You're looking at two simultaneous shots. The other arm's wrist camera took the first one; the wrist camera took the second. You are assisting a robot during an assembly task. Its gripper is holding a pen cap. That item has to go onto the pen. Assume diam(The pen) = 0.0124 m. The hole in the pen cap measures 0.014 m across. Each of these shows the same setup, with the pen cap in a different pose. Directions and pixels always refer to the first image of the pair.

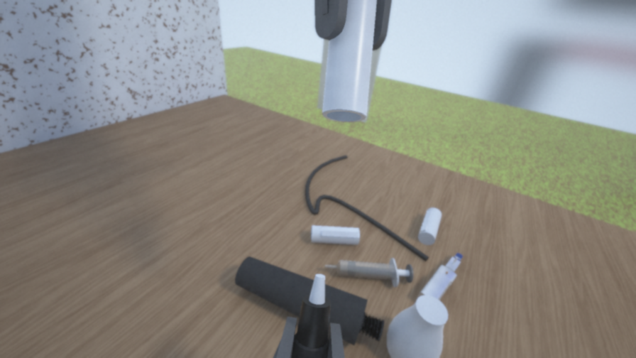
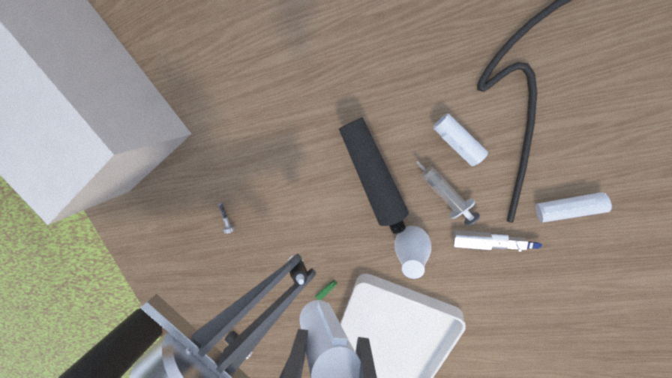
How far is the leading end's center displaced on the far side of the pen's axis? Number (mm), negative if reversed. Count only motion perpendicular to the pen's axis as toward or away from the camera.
2.3
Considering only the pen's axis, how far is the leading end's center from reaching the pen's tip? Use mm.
63.7 mm

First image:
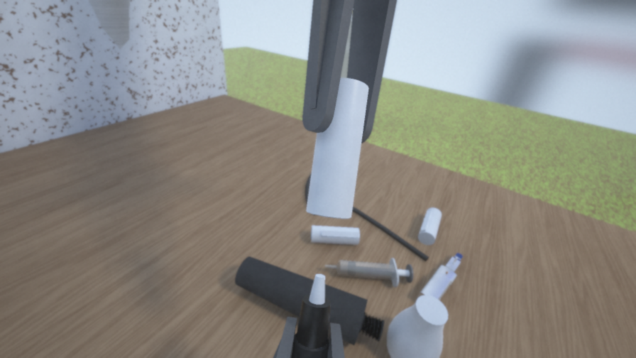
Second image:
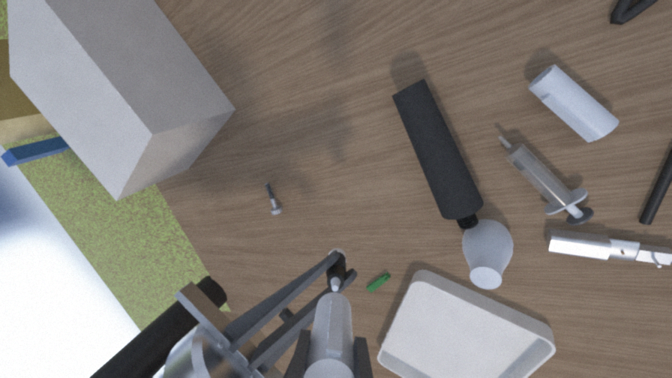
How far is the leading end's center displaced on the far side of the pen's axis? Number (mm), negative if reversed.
0.0
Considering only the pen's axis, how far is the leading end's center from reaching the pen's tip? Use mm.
24.3 mm

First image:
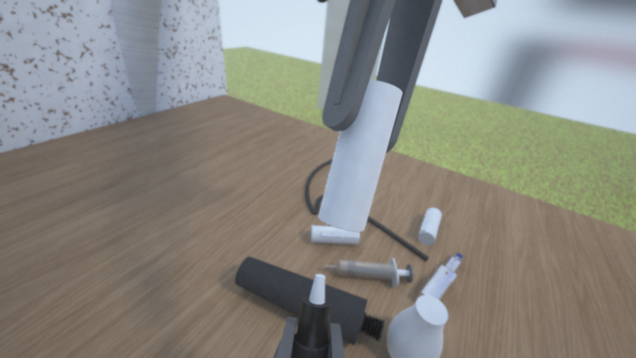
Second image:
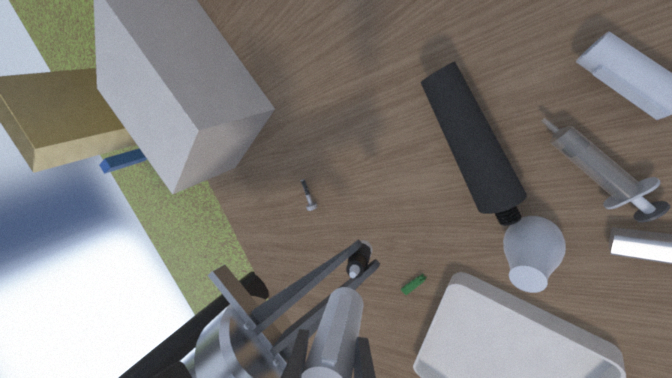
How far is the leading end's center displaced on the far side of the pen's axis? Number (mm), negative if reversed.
-4.4
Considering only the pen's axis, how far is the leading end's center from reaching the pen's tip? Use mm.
22.2 mm

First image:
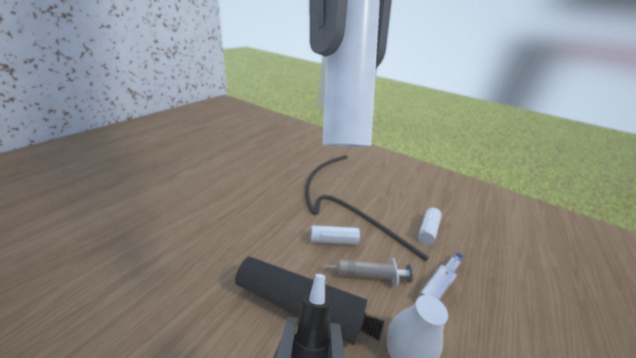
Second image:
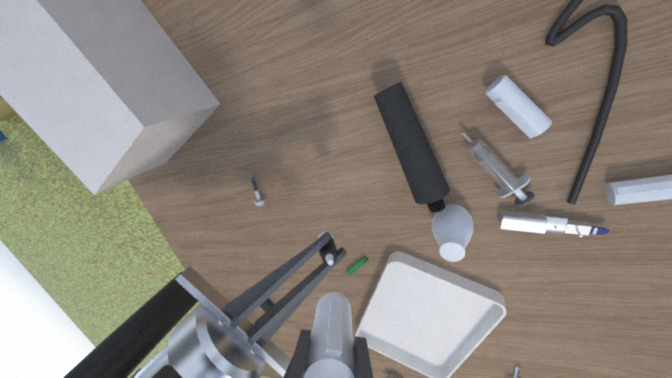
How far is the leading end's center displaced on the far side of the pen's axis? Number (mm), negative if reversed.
-5.8
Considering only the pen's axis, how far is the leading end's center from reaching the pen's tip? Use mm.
51.1 mm
